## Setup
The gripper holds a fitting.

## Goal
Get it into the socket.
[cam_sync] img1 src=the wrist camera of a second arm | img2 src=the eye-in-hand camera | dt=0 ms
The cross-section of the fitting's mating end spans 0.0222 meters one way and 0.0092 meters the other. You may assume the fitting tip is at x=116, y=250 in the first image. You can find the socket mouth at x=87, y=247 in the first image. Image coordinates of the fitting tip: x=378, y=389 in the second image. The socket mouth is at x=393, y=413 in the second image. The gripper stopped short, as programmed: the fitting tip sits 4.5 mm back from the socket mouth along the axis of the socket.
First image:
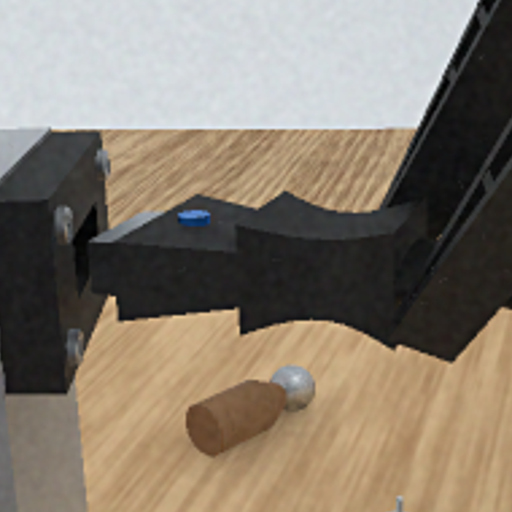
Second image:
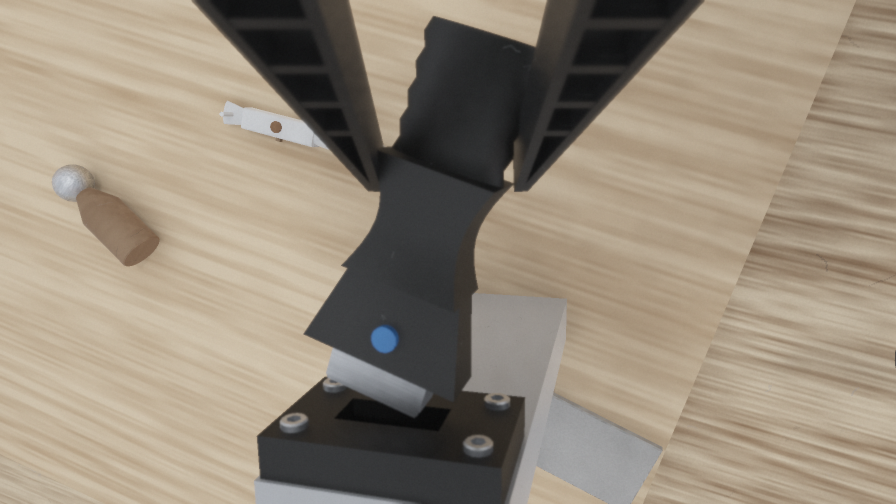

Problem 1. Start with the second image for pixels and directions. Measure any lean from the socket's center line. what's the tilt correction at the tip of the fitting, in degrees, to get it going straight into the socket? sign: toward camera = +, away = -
+8°

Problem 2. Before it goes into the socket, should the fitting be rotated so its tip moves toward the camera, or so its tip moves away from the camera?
It should be rotated so its tip moves toward the camera.

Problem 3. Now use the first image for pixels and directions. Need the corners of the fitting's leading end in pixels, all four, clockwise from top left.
x=86, y=241, x=140, y=212, x=143, y=258, x=90, y=291

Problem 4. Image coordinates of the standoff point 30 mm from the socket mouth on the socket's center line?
x=261, y=242

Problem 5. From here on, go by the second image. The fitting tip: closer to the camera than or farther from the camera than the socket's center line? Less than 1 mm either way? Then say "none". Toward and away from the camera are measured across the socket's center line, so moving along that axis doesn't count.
farther

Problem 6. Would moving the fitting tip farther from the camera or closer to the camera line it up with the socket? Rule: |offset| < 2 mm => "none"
closer

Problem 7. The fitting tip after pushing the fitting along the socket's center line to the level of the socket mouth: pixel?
x=379, y=407

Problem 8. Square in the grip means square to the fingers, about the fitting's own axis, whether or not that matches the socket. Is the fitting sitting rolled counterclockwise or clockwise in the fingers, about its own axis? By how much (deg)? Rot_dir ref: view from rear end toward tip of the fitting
clockwise, 18°

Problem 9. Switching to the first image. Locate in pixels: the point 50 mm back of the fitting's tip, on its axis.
x=402, y=268

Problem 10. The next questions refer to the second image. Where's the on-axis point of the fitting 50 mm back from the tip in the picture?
x=444, y=173

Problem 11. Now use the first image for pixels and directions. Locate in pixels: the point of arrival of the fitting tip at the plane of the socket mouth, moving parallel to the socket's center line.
x=92, y=251

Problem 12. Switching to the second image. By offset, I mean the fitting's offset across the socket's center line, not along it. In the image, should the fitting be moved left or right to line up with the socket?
Right

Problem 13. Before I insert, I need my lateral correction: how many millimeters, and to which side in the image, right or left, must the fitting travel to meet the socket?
3 mm, right

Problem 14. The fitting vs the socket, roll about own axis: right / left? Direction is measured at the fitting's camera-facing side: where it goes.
left

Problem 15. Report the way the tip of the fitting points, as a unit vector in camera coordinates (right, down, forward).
[-0.29, 0.91, 0.29]
